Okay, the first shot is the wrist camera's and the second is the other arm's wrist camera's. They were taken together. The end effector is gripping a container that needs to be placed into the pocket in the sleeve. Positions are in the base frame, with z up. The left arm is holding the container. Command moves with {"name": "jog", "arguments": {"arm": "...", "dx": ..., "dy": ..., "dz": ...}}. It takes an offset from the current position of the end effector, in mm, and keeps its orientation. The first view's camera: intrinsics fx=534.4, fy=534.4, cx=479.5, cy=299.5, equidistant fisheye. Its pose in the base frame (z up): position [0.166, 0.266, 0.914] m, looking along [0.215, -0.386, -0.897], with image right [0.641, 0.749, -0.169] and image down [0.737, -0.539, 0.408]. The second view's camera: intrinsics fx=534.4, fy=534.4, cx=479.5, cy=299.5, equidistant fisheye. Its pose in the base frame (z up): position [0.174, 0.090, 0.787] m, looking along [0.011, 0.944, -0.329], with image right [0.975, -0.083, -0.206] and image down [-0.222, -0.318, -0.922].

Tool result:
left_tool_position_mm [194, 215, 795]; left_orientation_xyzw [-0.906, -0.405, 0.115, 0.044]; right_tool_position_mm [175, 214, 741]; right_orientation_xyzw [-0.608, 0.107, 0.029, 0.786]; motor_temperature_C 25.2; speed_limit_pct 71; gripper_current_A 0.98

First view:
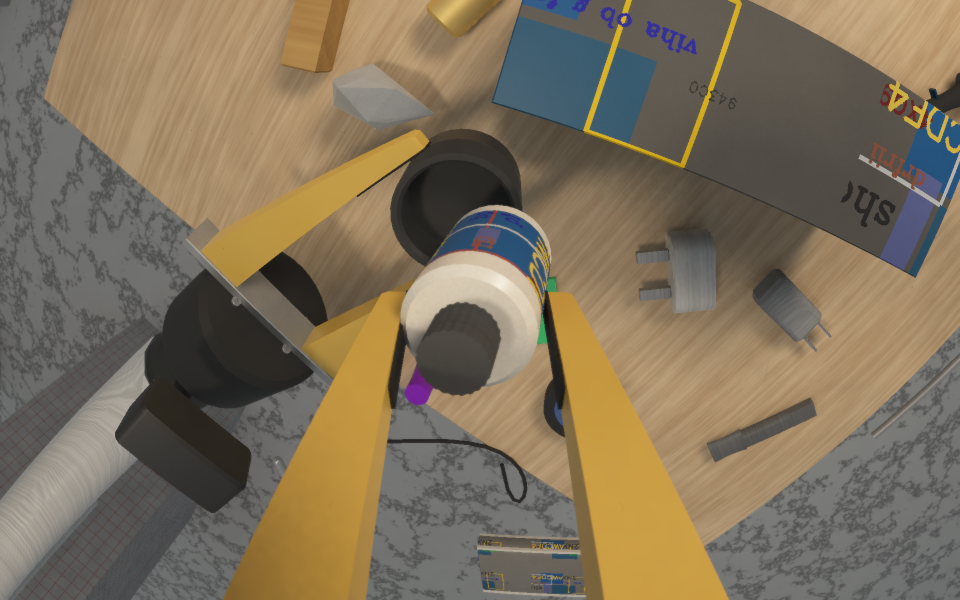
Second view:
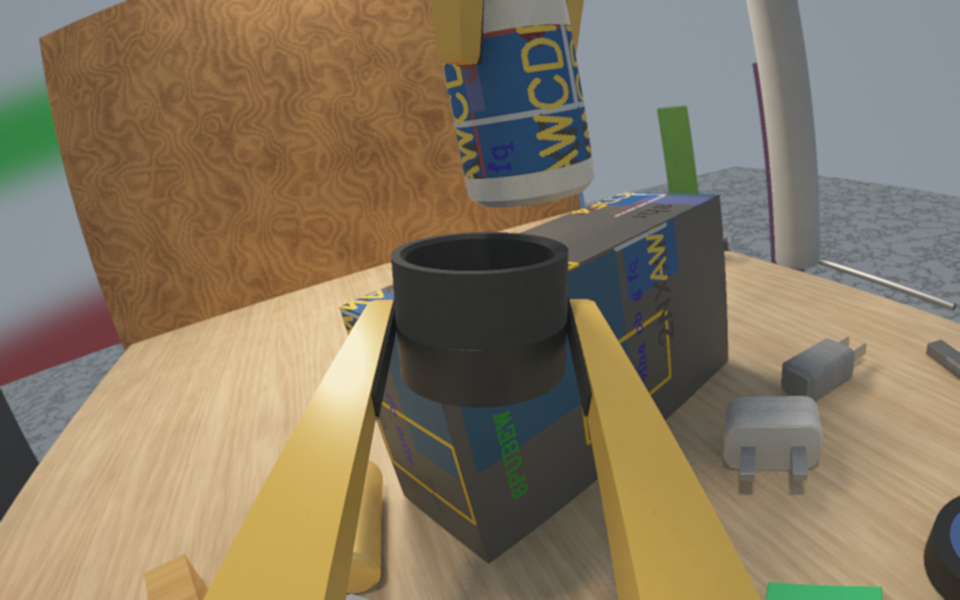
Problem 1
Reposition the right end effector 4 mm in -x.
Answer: {"name": "jog", "arguments": {"arm": "right", "dx": -4, "dy": 0, "dz": 0}}
